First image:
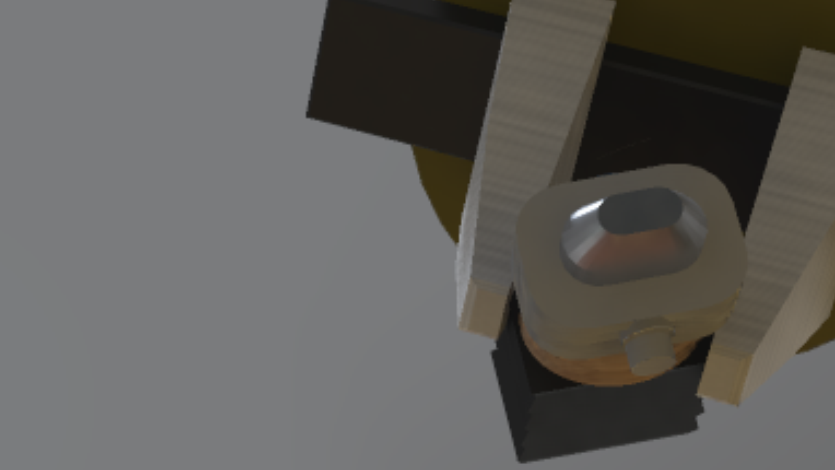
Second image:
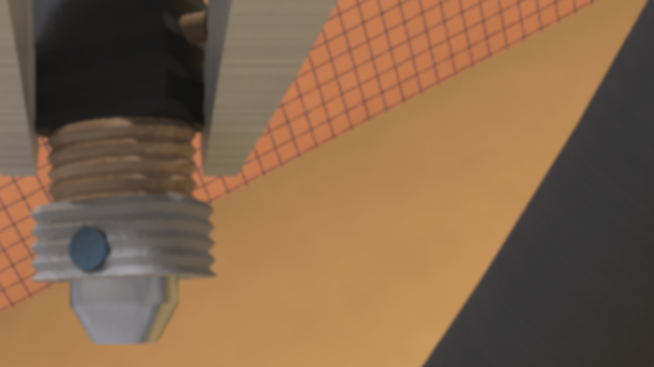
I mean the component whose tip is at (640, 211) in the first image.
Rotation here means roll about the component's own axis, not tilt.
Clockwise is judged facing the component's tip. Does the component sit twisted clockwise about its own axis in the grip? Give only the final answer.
No
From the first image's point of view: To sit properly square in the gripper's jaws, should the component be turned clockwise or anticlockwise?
Clockwise
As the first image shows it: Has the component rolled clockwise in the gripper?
No
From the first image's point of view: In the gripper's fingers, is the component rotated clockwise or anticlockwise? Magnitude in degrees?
29 degrees anticlockwise
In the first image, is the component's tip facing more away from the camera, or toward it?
Toward
